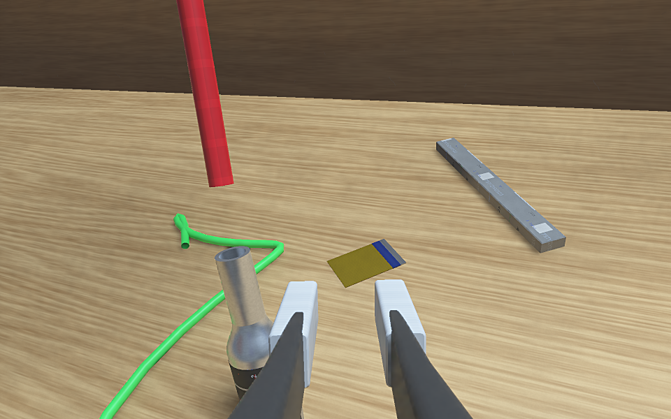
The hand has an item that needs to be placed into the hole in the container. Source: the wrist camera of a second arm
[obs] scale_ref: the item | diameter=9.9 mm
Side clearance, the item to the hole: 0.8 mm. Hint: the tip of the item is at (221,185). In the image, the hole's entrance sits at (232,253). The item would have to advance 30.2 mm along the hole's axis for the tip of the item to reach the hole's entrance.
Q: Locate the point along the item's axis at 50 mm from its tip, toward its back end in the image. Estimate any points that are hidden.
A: (199,58)
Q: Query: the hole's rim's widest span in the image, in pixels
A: 28 px
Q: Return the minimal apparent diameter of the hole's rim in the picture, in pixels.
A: 9 px
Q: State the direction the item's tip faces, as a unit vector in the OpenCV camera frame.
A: [0.13, 0.98, 0.15]
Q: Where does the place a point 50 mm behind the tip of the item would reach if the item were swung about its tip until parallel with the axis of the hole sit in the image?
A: (189,57)
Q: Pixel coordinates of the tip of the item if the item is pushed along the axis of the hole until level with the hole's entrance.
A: (238,252)
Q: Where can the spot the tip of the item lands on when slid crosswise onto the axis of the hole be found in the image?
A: (215,186)
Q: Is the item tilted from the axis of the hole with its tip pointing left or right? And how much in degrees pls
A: left, 4°
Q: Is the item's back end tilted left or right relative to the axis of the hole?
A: right
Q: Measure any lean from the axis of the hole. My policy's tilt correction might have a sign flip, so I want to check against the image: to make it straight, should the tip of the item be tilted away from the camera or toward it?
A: The tip should be tilted away from the camera.
